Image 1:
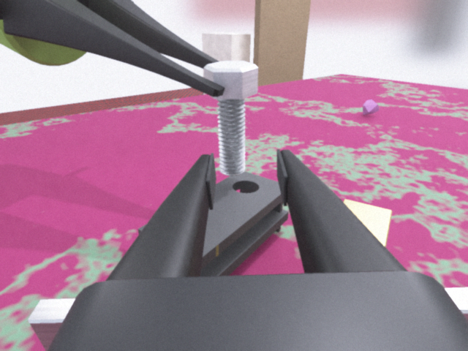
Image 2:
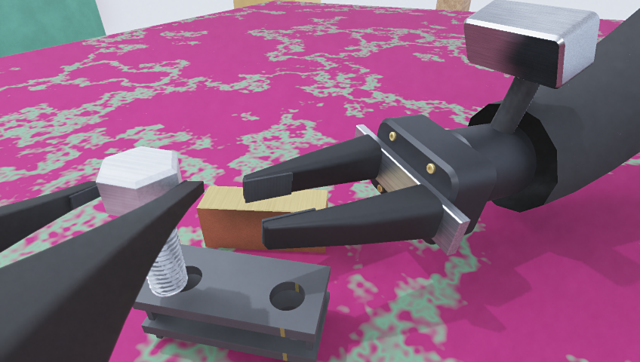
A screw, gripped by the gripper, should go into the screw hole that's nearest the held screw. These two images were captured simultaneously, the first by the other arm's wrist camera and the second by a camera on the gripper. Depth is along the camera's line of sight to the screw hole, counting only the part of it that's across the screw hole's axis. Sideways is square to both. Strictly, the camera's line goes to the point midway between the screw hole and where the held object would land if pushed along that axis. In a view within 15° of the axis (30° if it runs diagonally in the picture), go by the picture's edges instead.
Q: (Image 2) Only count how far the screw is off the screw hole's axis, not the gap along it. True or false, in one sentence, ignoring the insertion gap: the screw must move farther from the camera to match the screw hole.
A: True, it must move farther from the camera.
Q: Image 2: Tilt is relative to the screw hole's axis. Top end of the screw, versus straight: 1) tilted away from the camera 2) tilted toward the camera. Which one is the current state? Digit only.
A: 2
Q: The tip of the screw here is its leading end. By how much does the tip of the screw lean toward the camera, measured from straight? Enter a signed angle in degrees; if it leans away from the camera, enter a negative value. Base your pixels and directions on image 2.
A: -2°
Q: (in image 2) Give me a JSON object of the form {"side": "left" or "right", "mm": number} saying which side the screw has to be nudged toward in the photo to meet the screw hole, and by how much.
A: {"side": "right", "mm": 7}
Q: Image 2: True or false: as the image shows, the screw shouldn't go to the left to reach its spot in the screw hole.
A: True
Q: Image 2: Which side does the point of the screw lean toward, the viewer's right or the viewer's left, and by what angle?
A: The viewer's left, 3°
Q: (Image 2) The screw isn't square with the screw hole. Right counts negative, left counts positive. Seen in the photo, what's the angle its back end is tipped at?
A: -3°
